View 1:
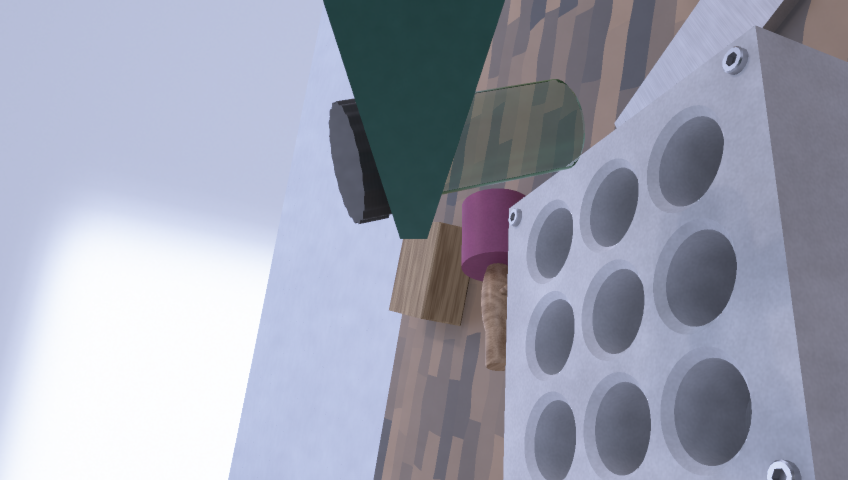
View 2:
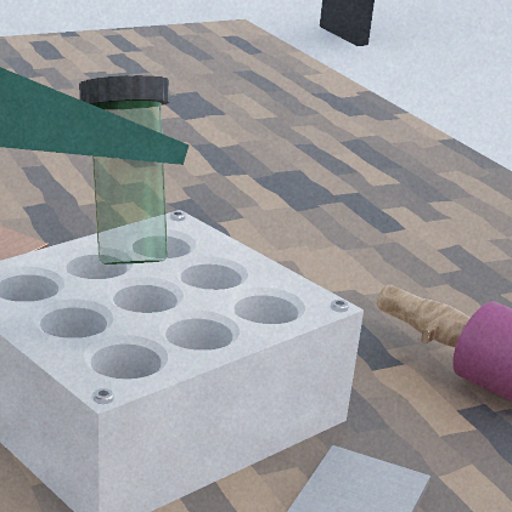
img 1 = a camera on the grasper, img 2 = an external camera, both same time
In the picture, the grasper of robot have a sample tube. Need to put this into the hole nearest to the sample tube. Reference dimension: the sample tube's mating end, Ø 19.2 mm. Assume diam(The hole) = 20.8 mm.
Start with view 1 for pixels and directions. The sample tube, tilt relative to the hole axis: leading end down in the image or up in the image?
up
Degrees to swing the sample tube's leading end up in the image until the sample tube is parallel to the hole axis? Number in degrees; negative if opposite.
-24
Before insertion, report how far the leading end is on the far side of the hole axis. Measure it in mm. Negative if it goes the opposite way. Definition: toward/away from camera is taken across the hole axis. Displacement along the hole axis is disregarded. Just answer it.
2
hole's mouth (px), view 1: (682, 159)
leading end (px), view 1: (563, 123)
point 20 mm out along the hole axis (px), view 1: (608, 136)
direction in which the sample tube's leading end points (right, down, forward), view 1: [0.93, -0.21, 0.29]
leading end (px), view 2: (133, 262)
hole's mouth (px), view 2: (126, 356)
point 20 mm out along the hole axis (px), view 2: (126, 295)
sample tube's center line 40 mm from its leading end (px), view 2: (125, 111)
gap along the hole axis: 30 mm
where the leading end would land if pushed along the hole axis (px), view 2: (132, 355)
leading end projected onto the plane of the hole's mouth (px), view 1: (677, 158)
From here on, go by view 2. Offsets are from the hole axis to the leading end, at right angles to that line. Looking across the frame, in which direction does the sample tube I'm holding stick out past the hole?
To the right.
